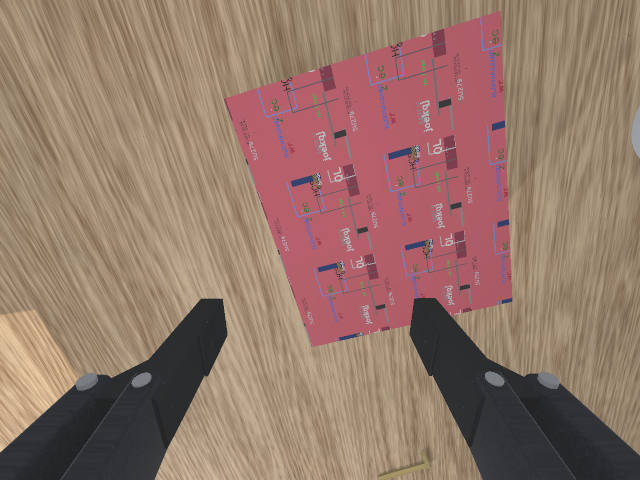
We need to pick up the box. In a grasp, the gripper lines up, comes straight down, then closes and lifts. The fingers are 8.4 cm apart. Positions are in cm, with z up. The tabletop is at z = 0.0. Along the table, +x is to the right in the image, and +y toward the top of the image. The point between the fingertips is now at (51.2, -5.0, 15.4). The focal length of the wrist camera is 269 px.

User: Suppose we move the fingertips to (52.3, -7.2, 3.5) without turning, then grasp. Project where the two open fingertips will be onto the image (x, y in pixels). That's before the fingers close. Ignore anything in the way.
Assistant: (284, 256) and (377, 256)

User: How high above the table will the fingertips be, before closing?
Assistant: 3.5 cm

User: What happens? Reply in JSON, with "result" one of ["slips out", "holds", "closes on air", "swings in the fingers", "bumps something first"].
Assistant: {"result": "bumps something first"}

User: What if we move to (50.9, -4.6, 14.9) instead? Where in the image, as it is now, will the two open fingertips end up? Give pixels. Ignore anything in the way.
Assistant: (221, 303) and (403, 303)

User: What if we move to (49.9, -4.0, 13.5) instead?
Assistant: (210, 275) and (376, 275)
